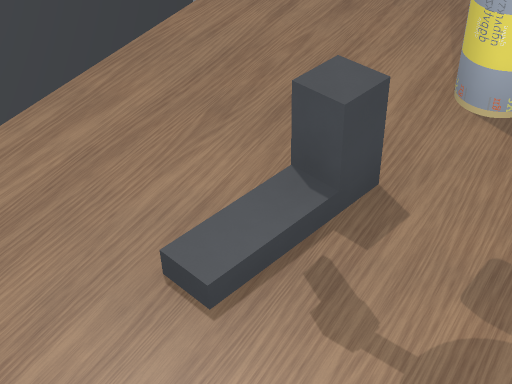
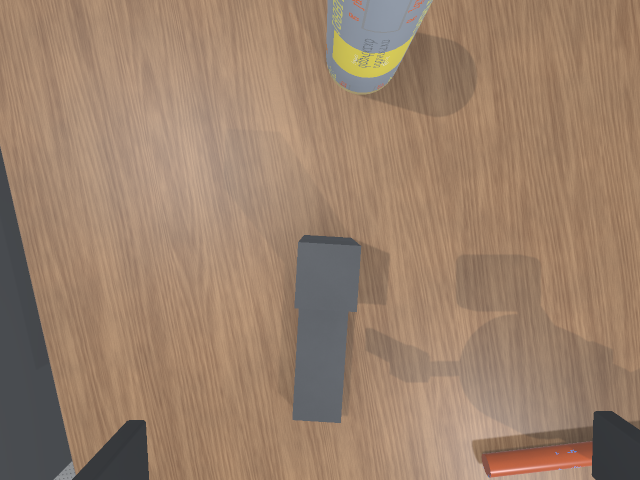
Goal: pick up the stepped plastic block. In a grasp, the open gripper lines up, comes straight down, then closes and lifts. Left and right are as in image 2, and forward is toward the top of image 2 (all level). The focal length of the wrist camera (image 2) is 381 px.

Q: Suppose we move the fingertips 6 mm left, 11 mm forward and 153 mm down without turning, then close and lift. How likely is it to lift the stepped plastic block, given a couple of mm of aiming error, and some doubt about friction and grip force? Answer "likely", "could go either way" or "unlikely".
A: likely

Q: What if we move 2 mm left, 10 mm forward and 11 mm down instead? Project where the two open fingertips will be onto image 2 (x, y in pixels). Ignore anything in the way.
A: (157, 391) and (555, 383)

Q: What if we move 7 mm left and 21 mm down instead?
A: (156, 406) and (515, 399)
